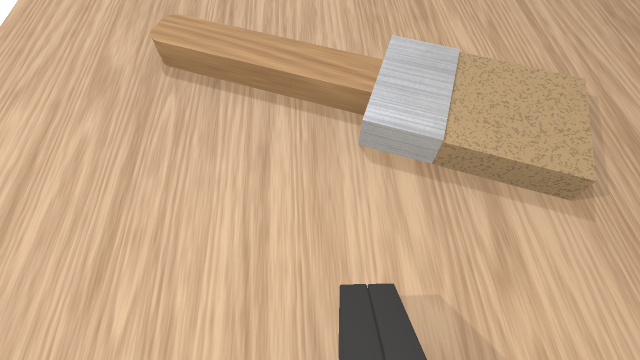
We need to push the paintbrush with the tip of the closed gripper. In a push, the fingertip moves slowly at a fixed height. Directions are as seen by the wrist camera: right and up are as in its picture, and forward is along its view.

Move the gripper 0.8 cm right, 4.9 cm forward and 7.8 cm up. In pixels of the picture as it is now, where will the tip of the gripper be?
(368, 64)

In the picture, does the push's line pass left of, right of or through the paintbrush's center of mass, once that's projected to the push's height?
Left of it

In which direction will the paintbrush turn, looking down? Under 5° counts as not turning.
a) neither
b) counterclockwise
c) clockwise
c

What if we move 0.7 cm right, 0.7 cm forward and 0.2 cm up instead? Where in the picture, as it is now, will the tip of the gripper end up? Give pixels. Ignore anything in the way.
(387, 298)

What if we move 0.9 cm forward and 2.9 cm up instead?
(361, 197)
